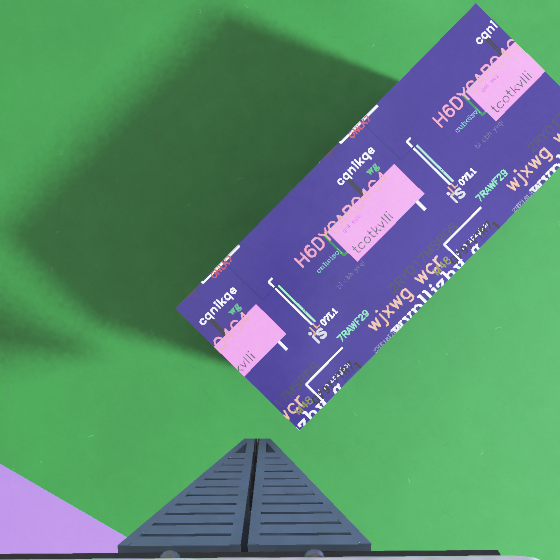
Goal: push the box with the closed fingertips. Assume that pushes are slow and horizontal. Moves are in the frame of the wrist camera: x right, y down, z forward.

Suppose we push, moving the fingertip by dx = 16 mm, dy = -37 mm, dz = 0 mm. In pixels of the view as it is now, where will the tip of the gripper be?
[299, 349]

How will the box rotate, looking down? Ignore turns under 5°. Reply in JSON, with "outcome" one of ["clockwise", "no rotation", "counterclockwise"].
{"outcome": "no rotation"}

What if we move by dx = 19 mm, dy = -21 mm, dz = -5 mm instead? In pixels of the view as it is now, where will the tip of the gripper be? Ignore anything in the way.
[308, 393]

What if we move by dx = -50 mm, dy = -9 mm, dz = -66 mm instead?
[19, 520]

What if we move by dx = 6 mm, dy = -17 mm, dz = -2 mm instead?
[273, 402]

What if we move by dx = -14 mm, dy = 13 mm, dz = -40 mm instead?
[200, 544]
